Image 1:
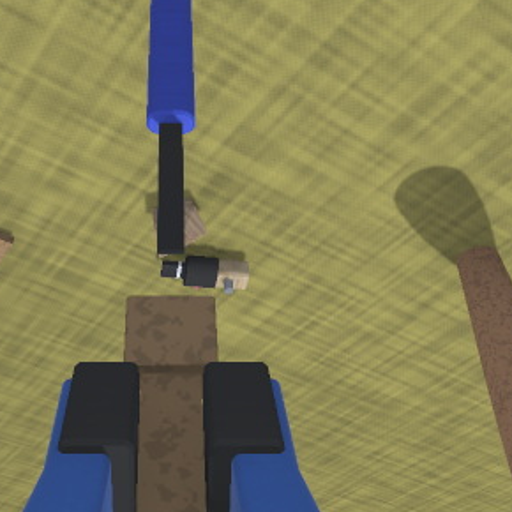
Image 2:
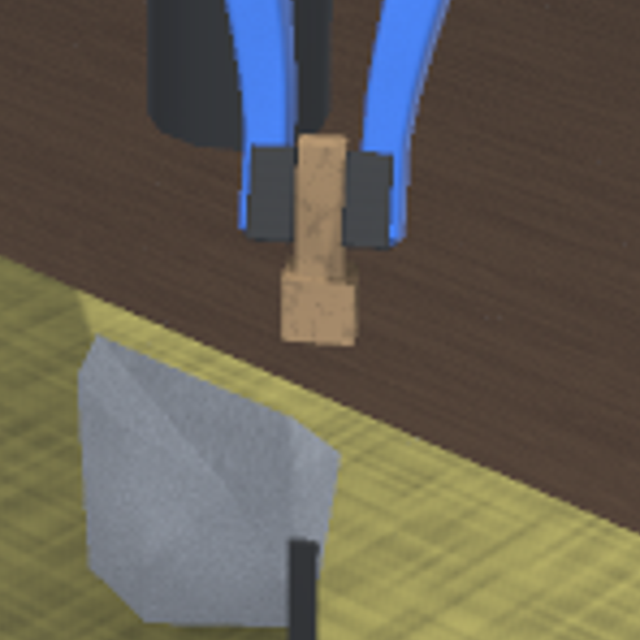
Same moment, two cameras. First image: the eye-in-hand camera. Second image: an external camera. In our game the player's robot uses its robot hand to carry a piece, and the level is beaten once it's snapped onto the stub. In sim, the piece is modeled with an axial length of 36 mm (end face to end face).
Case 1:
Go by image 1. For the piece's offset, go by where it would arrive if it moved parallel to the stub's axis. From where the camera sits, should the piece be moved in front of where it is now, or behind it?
behind

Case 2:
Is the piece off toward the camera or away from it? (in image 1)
toward

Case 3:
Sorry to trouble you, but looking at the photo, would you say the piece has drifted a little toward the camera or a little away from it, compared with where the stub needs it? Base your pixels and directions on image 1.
toward
